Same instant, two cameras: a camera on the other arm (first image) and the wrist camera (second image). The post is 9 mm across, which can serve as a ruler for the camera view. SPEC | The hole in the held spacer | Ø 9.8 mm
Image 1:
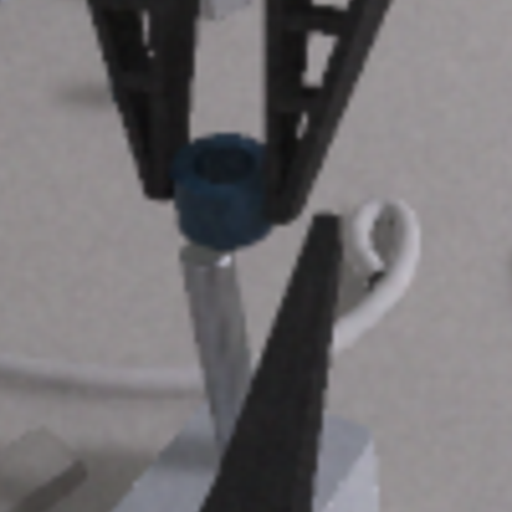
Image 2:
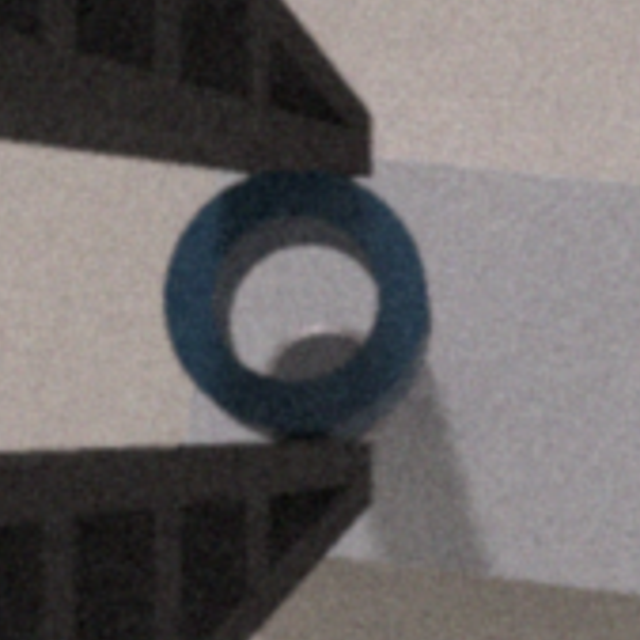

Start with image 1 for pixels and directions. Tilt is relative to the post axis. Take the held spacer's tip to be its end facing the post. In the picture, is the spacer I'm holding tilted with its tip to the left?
Yes
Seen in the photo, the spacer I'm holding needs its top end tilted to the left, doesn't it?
Yes
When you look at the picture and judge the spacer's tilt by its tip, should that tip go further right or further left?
The tip should go further right.
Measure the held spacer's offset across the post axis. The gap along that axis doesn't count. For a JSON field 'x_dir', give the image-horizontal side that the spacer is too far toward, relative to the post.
right
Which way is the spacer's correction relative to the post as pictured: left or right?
Left
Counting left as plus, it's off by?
-4.0 mm
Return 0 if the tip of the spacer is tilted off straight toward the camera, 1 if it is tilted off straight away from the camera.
1
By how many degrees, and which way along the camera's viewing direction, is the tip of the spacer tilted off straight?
5.1° away from the camera
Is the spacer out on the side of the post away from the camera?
No
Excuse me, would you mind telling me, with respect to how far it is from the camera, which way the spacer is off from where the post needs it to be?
Too near the camera
